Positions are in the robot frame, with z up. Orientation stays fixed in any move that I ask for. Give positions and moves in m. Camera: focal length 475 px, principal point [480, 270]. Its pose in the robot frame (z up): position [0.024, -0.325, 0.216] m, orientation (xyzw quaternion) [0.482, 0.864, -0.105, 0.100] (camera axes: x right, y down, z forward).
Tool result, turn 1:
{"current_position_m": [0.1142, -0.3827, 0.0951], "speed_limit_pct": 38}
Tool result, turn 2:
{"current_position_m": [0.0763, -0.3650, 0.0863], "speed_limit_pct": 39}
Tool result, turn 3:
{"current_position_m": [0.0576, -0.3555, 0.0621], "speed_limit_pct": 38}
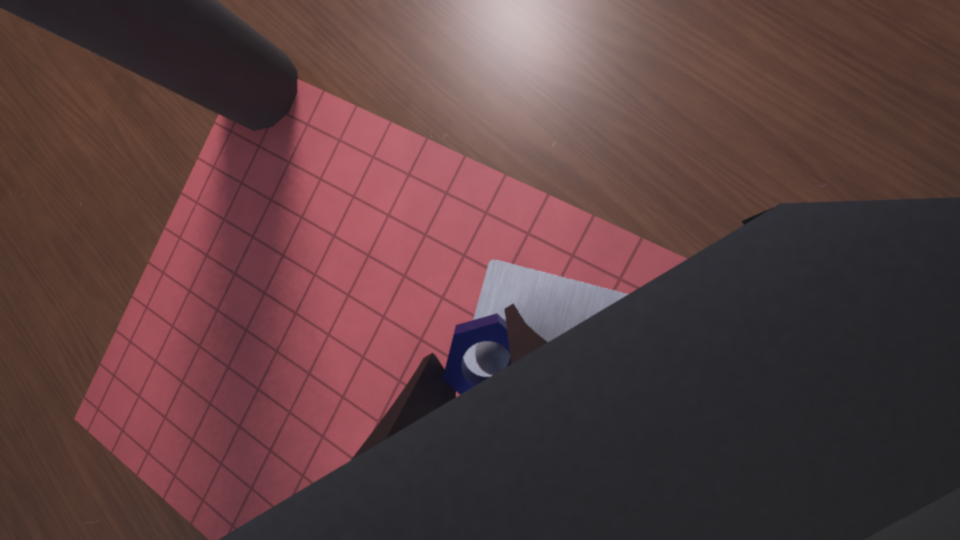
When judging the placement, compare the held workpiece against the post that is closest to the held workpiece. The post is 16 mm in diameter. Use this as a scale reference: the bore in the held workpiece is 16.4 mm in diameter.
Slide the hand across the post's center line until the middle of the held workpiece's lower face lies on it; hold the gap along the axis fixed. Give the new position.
[0.0574, -0.3539, 0.0621]
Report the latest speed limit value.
38%
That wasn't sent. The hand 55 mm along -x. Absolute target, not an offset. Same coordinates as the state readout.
[0.0026, -0.3555, 0.0621]
